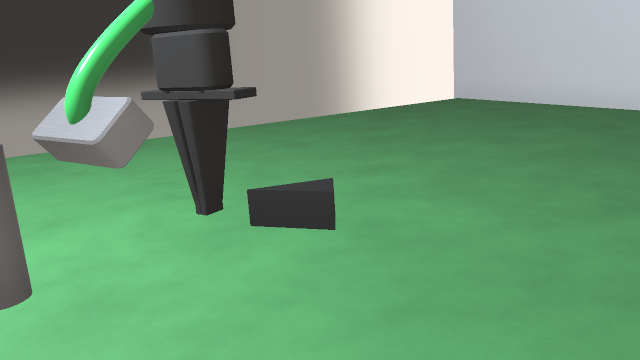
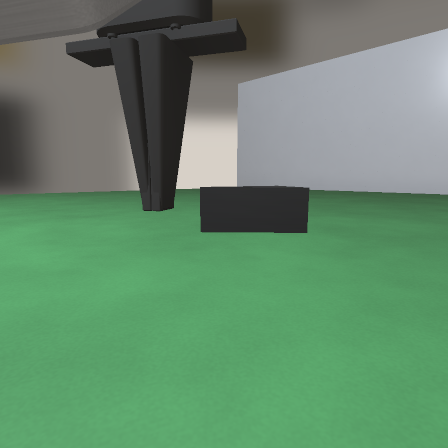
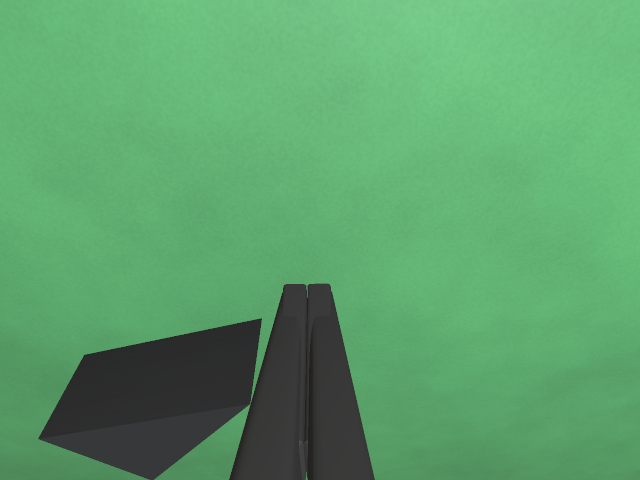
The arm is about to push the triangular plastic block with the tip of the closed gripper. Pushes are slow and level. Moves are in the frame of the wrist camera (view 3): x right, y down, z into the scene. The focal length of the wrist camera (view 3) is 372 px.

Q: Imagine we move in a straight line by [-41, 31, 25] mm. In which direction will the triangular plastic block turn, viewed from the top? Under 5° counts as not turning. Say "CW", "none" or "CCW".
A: CW

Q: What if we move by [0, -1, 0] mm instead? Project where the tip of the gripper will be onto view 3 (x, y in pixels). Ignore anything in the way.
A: [308, 302]
